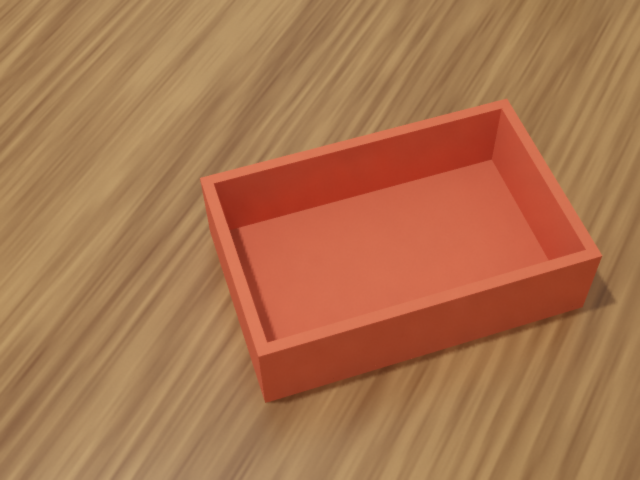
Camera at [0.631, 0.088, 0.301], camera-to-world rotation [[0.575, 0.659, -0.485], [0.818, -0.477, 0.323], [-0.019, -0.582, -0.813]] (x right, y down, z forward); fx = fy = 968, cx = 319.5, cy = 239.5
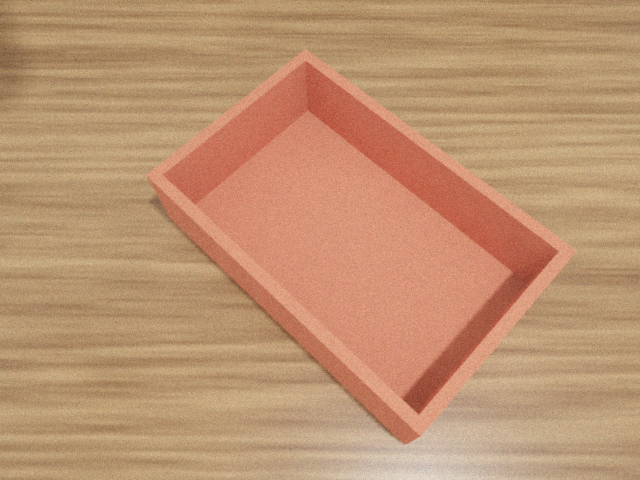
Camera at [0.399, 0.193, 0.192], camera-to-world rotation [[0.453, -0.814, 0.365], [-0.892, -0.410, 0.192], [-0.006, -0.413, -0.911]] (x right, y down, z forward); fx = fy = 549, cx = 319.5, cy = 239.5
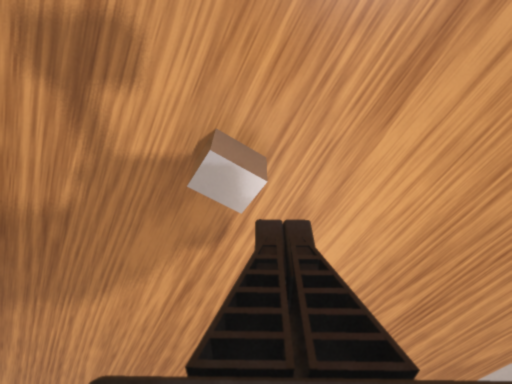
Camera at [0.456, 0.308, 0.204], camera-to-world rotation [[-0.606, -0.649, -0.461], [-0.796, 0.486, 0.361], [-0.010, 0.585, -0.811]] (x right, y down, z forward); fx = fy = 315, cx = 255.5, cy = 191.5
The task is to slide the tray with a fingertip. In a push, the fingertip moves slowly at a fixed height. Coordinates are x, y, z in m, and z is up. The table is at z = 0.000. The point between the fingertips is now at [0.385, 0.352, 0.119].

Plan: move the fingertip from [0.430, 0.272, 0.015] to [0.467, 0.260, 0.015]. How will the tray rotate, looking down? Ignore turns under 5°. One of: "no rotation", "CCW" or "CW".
CW
